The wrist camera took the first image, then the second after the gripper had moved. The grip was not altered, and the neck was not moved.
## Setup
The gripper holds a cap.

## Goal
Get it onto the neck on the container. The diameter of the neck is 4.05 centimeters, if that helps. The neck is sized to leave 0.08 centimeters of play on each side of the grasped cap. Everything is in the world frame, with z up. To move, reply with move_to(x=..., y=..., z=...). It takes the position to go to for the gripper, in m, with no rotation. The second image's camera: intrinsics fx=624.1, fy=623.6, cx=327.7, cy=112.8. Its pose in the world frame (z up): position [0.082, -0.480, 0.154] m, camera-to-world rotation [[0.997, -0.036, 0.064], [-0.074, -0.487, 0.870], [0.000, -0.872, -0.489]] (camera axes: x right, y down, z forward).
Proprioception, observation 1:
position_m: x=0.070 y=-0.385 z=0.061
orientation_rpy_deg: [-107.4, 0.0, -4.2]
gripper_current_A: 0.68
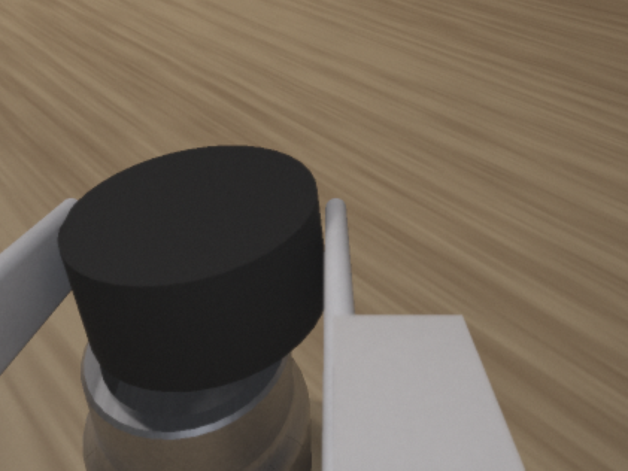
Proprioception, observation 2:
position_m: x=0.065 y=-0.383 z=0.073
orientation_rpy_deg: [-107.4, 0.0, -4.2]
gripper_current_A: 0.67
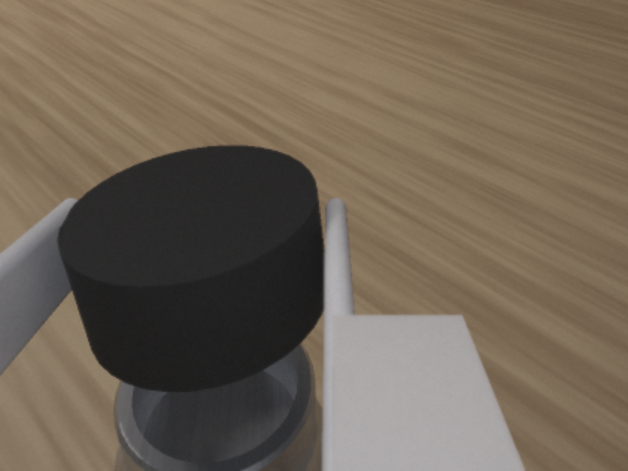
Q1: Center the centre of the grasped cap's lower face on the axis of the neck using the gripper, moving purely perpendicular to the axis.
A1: move_to(x=0.065, y=-0.388, z=0.073)
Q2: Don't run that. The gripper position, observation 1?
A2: x=0.070 y=-0.385 z=0.061
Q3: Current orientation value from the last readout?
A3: [-107.4, 0.0, -4.2]
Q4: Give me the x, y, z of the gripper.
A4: x=0.065 y=-0.383 z=0.073
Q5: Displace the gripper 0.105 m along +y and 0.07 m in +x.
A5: move_to(x=0.135, y=-0.278, z=0.073)
